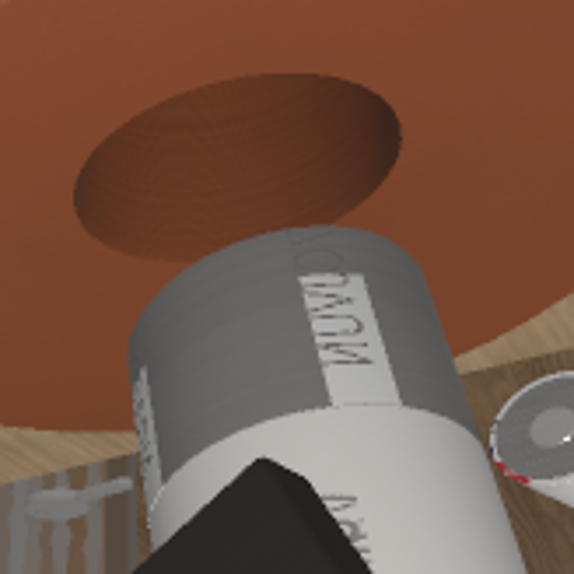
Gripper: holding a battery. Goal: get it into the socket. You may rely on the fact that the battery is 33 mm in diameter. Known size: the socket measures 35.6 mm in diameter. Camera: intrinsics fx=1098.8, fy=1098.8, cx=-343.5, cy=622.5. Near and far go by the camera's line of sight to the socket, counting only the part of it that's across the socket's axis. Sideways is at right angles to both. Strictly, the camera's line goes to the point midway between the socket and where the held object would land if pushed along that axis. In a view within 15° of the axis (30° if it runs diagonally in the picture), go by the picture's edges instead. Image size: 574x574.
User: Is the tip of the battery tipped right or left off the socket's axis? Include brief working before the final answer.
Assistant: Tip at (268, 333)
20 mm back along its center line: (297, 456)
If it were straight, that would be at (274, 482)
The difference has a component of 22.5 px right
At about 9.76 px/mm, that's 22.5 / 9.76 = 2.3 mm
Its tail end leans asin(2.3 / 20) = 7° that way, so its tip points left
So: Left
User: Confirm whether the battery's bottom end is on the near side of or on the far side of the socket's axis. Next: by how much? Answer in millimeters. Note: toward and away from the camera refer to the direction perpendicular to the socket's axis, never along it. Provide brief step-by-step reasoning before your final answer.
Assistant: Tip at (268, 333), socket at (227, 179)
Gap along the axis ≈ 16.3 mm
Pushed straight in, it lands at (264, 219)
Its miss has a component of 47.4 px to the far side
Scale that way ≈ 4.69 px/mm
Offset = 47.4 / 4.69 = 10.1 mm
So: 10.1 mm to the far side
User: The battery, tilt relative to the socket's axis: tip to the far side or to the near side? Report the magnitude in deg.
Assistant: 16° to the far side
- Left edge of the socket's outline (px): (74, 209)
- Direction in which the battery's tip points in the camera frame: [0.13, -0.85, 0.52]
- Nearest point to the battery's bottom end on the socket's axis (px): (231, 297)
